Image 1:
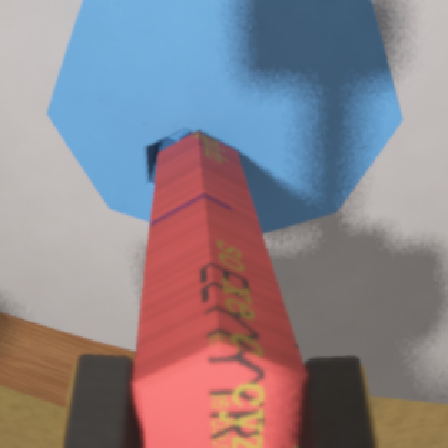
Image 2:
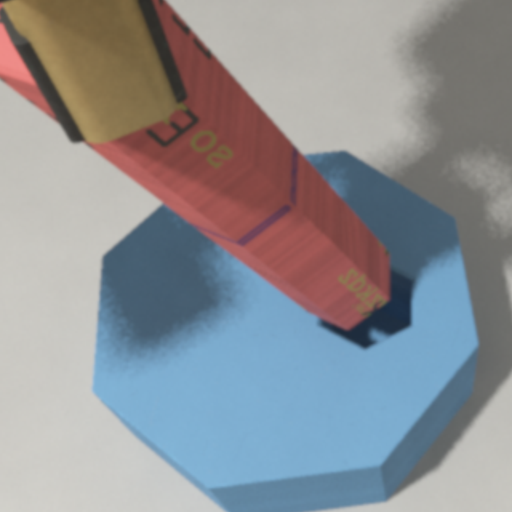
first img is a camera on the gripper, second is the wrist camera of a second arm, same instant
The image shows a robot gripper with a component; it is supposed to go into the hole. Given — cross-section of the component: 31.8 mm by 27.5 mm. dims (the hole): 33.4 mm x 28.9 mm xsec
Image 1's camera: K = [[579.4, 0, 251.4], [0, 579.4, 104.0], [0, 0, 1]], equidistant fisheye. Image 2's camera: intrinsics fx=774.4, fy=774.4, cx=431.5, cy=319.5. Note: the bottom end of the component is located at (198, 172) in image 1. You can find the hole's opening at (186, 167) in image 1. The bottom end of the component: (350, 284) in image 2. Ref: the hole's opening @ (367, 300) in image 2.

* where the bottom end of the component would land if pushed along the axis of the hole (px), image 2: (351, 294)
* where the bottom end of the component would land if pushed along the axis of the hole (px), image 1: (198, 161)
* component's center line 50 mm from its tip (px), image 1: (203, 232)
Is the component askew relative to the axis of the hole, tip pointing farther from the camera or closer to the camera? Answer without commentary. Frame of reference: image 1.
farther
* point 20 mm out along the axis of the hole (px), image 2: (362, 267)
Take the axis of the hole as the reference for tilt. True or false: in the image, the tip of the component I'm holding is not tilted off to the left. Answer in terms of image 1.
False
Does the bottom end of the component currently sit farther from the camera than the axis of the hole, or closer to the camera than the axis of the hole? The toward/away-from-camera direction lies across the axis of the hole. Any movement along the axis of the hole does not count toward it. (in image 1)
closer
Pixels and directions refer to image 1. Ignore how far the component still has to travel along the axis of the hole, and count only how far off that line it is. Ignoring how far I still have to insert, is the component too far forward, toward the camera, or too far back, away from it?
It's too far forward.
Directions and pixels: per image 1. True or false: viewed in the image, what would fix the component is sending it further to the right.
False
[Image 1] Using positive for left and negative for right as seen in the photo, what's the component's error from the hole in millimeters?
-4.3 mm
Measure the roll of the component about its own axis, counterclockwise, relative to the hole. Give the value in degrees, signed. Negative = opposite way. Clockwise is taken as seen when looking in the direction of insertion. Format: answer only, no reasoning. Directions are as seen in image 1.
+0.1
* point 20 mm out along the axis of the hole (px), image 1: (183, 204)
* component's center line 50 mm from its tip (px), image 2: (269, 209)
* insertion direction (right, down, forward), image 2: [-0.01, 0.47, 0.88]
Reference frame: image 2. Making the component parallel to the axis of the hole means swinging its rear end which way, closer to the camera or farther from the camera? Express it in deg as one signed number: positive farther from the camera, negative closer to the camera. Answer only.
+3.7
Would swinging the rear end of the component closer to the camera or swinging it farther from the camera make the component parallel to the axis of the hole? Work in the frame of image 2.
farther
